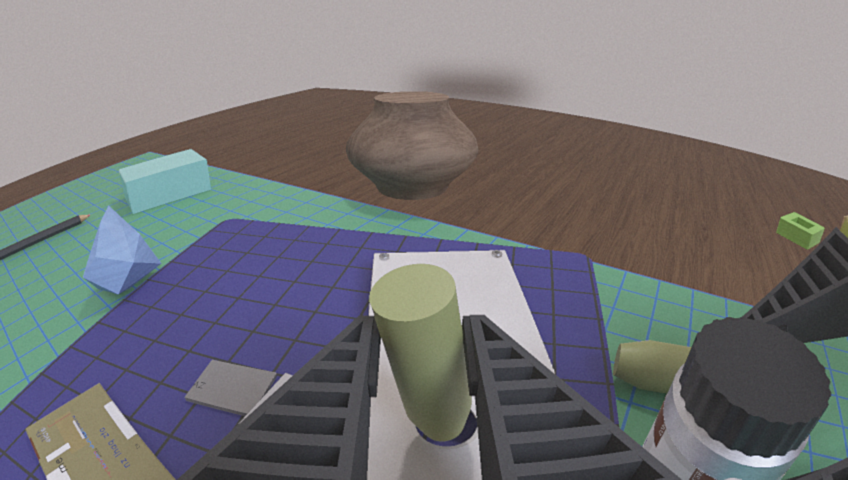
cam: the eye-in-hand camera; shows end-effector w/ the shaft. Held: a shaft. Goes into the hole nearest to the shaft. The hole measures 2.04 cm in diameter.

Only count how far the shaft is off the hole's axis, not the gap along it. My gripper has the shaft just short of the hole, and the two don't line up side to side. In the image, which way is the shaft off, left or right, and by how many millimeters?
Left, 0.9 mm
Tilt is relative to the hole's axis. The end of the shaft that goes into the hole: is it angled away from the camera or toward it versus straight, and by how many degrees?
Away from the camera, 7.6°
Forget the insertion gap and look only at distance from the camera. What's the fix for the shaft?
Move it away from the camera.
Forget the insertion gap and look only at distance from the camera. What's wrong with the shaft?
Too close to the camera.
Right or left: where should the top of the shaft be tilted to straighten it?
right
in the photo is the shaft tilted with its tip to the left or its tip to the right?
right
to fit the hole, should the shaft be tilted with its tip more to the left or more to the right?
left
